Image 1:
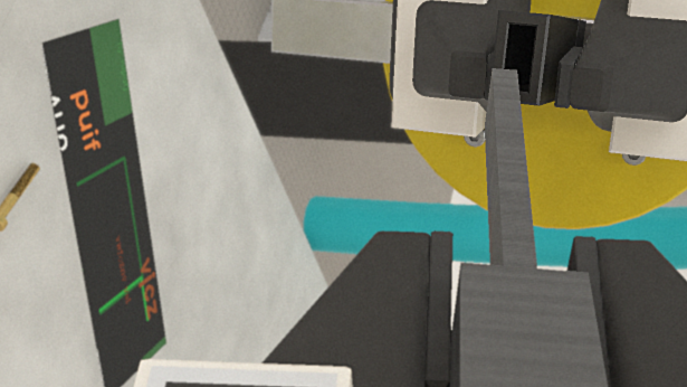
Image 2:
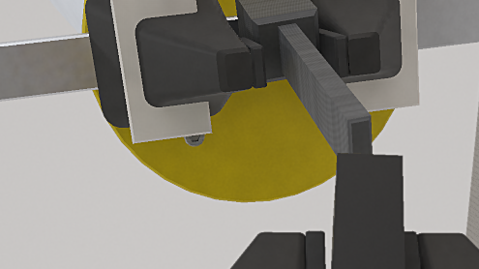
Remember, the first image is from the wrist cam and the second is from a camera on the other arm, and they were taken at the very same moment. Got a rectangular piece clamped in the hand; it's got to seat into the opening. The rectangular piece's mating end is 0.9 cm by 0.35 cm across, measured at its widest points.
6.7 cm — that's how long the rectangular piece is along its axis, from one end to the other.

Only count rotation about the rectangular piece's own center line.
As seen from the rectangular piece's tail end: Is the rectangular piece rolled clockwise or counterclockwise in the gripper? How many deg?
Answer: 3 degrees clockwise
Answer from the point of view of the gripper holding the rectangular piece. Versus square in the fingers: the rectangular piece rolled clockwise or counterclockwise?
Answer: Clockwise
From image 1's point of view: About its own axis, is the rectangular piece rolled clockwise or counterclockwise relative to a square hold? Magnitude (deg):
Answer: 3 degrees clockwise
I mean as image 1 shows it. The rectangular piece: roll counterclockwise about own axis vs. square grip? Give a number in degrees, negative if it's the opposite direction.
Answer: -3
